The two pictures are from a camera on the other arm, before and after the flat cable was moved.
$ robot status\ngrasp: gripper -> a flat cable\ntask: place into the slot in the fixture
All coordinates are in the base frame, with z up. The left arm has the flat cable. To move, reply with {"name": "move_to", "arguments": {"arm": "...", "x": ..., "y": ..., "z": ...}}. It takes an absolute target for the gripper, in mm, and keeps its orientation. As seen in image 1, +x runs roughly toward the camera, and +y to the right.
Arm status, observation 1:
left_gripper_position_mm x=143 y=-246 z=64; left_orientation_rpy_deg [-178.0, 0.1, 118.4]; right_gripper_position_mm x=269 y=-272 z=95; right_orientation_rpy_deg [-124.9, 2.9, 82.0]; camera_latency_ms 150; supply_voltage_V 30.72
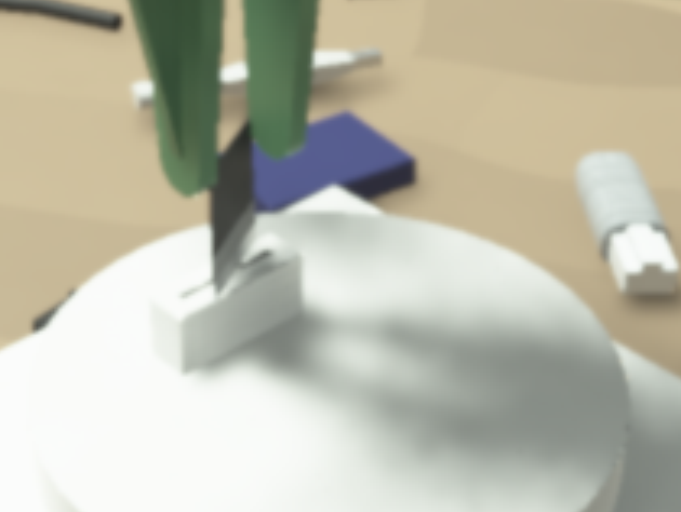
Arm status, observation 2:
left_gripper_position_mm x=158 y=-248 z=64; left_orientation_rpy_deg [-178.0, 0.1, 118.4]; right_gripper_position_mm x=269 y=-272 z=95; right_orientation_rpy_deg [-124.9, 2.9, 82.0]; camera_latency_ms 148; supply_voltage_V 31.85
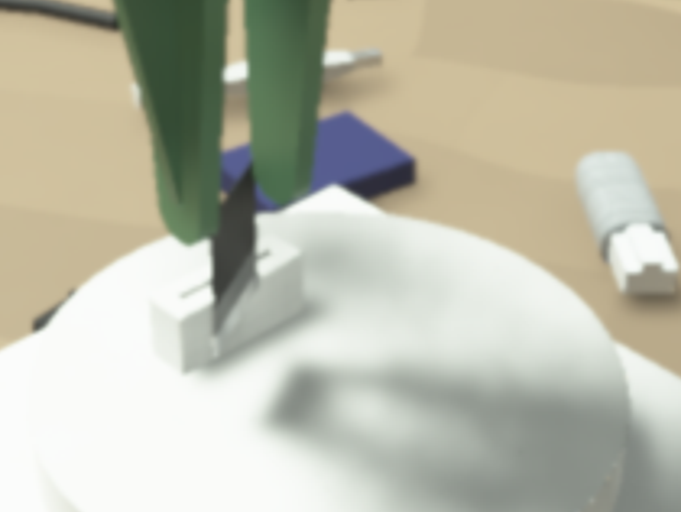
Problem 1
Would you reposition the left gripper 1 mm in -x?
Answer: {"name": "move_to", "arguments": {"arm": "left", "x": 157, "y": -248, "z": 64}}
